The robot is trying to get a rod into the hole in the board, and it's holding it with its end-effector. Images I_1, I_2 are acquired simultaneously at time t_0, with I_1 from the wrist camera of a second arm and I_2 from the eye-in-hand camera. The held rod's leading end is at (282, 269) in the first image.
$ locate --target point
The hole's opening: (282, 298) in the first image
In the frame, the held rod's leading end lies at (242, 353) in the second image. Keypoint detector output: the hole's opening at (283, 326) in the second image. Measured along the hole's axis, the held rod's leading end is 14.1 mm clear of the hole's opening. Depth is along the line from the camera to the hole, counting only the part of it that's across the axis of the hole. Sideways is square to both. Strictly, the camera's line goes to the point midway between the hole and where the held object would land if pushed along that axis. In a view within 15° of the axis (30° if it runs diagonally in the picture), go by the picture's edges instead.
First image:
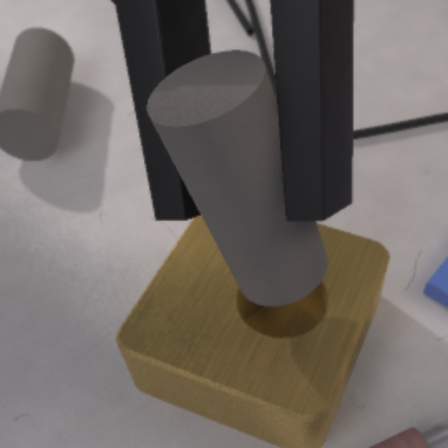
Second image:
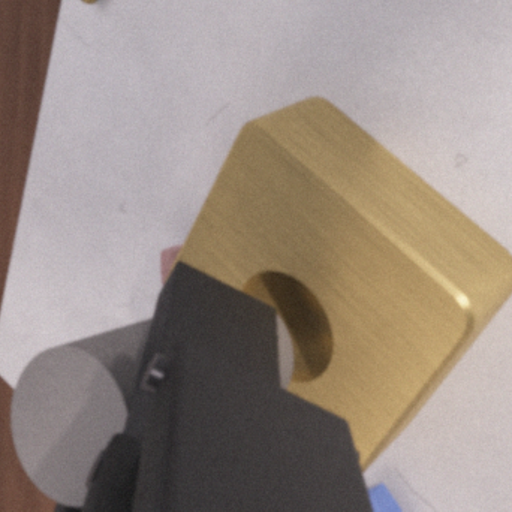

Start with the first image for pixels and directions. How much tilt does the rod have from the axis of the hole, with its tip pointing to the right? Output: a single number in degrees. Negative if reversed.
17
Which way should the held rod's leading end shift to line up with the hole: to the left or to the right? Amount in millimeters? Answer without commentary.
0 mm
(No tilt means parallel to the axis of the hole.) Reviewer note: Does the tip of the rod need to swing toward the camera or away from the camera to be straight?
The tip needs to swing 4° away from the camera.
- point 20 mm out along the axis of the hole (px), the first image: (283, 252)
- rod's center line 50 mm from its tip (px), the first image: (211, 102)
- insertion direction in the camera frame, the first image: [0.01, 0.56, 0.83]
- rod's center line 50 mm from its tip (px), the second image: (83, 418)
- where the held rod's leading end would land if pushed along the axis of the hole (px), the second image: (281, 324)
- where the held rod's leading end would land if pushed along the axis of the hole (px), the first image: (281, 300)
